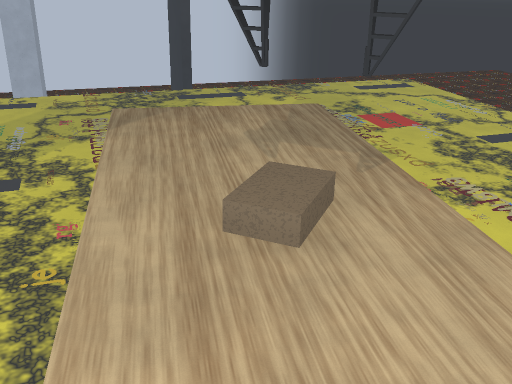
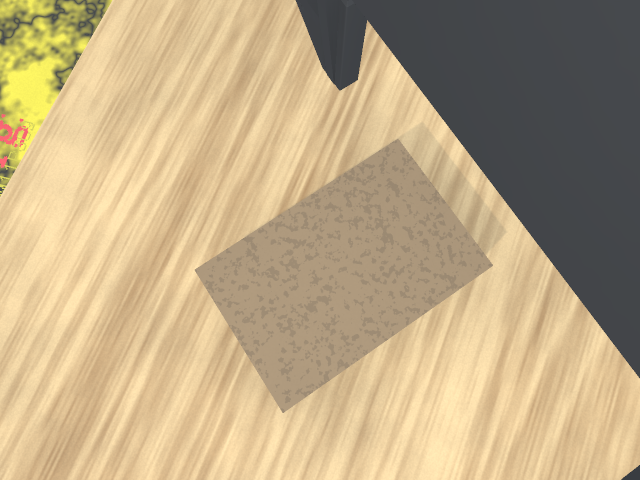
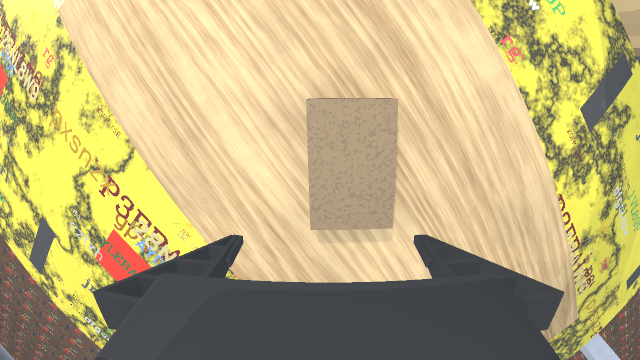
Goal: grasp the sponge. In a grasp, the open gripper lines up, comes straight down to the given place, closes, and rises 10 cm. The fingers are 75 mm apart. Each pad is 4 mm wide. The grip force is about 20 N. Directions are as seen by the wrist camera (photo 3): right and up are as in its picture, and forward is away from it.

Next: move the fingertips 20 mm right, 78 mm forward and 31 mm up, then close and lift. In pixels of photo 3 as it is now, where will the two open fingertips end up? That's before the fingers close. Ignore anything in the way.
[299, 172] and [408, 172]

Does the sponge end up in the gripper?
No.

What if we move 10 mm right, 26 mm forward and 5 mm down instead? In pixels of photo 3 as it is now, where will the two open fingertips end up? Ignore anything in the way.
[274, 239] and [416, 238]

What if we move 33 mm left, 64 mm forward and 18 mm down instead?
[219, 245] and [331, 248]

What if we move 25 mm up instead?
[242, 181] and [415, 181]

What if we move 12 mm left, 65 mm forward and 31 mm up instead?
[250, 172] and [365, 171]

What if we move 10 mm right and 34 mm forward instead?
[276, 227] and [412, 226]

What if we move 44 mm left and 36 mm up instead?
[155, 158] and [312, 155]

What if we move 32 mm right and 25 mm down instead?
[315, 293] and [471, 285]

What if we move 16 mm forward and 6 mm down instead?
[251, 244] and [403, 244]
